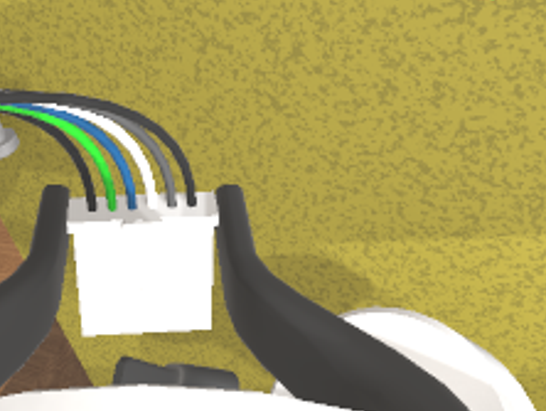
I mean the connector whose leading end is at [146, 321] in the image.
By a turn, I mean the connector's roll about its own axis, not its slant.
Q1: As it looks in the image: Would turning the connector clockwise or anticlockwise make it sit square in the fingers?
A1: Clockwise
